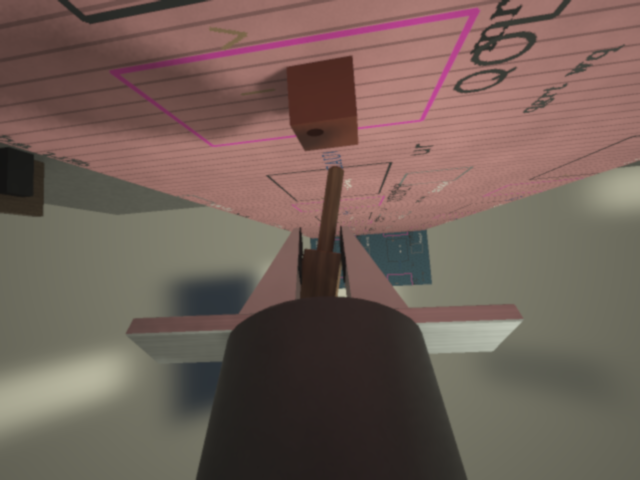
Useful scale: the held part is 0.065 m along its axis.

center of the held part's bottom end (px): (336, 167)
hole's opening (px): (315, 132)
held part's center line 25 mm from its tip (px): (329, 219)
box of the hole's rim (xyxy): [306, 128, 323, 136]
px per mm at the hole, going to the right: 2.2
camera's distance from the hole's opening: 13.3 cm
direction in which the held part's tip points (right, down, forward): [0.14, -0.99, 0.10]
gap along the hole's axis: 15.6 mm
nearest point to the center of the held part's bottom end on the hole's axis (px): (317, 165)
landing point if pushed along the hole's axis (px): (334, 136)
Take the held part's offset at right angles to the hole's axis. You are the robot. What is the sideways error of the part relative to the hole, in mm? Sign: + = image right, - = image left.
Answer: +8.8 mm
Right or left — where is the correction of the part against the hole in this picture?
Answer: Left
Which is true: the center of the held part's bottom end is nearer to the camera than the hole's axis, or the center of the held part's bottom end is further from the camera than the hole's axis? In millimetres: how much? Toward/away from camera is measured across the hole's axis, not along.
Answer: further, 5.5 mm
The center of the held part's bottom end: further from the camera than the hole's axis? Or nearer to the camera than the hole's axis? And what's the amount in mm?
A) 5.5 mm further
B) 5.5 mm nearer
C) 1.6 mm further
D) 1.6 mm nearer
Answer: A
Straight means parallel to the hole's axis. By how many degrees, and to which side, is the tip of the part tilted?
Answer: 12° to the right
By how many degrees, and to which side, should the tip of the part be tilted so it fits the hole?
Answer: 12° to the left
